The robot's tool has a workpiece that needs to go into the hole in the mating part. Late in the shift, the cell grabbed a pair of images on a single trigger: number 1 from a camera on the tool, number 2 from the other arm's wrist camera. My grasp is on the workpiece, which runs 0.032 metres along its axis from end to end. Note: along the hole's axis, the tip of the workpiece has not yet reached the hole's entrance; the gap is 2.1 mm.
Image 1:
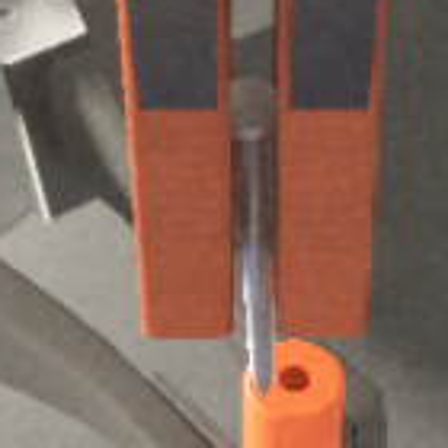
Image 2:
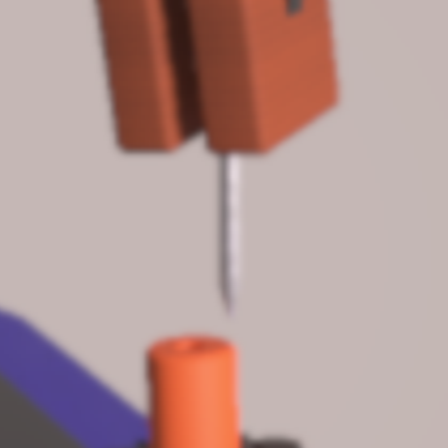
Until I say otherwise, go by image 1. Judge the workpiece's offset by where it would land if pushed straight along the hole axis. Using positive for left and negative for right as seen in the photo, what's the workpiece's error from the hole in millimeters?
+2.4 mm
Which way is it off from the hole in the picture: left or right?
Left
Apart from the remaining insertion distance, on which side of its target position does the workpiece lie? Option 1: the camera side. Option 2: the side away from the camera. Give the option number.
1
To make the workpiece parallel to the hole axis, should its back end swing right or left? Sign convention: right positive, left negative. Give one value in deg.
+1.9
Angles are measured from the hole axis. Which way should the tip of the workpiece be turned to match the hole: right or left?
Left
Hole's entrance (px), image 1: [294, 378]
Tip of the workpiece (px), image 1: [264, 396]
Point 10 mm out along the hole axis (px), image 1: [296, 302]
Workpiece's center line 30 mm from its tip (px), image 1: [249, 130]
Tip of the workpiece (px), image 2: [230, 317]
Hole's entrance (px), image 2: [190, 345]
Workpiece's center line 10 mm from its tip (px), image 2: [230, 207]
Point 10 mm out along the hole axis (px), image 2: [185, 236]
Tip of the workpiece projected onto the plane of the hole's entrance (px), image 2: [230, 339]
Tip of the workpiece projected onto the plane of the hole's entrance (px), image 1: [264, 411]
